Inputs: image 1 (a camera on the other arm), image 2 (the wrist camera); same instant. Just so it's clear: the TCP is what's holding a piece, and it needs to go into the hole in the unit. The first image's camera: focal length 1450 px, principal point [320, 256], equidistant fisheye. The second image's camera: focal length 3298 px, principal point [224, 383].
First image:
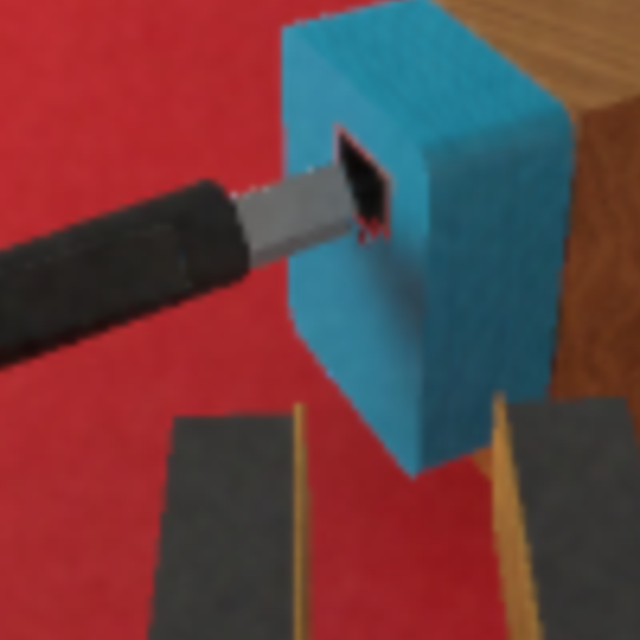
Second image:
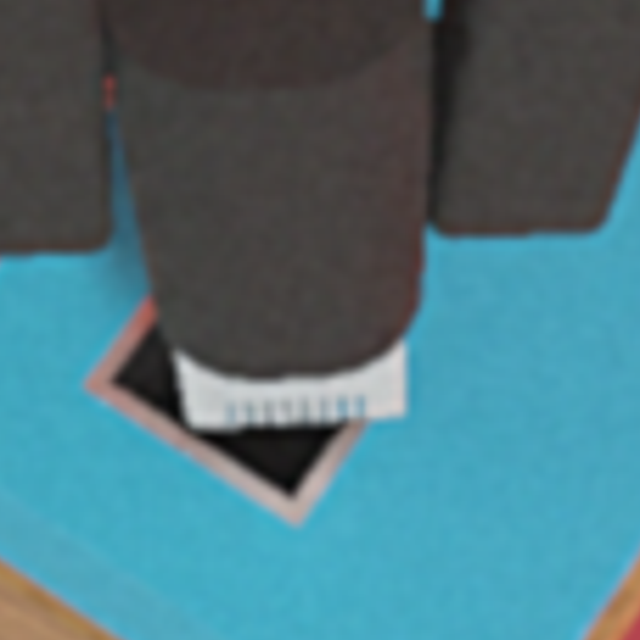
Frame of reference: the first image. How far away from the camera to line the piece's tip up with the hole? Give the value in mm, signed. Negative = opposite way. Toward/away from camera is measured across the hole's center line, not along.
-3.1
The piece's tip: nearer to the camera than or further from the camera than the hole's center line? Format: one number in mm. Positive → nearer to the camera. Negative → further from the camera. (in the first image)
-3.1
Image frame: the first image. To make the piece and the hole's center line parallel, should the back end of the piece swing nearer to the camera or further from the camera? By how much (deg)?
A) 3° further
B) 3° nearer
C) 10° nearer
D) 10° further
A
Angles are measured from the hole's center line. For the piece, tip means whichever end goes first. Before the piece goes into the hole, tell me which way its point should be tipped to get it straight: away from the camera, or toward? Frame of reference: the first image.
Toward
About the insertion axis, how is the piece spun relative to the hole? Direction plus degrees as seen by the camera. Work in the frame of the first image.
CCW 37°
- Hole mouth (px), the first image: [363, 180]
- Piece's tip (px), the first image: [331, 192]
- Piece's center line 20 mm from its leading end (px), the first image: [186, 243]
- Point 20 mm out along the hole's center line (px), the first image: [213, 224]
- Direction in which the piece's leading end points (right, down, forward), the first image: [0.86, -0.32, 0.40]
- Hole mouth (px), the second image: [236, 389]
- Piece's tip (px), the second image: [294, 365]
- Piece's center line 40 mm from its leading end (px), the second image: [269, 55]
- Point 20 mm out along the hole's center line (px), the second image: [241, 275]
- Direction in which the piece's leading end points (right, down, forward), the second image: [0.05, 0.33, 0.94]
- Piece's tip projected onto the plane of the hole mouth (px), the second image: [292, 383]
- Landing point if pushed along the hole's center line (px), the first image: [354, 185]
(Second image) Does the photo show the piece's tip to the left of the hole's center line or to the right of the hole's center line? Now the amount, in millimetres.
Right, 3.1 mm
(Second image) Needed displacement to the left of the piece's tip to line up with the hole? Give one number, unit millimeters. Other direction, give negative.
3.1
